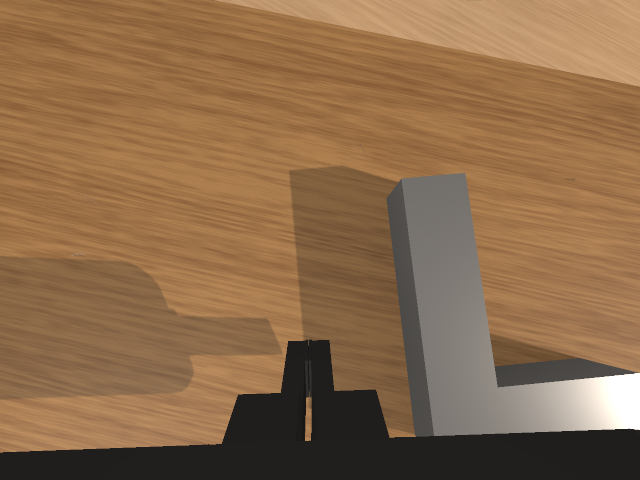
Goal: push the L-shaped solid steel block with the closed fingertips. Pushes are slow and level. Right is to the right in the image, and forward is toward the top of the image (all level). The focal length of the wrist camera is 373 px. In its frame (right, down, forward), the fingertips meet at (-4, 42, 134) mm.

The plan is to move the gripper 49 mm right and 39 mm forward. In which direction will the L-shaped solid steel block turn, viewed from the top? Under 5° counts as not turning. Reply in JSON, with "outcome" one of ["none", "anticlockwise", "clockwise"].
{"outcome": "clockwise"}
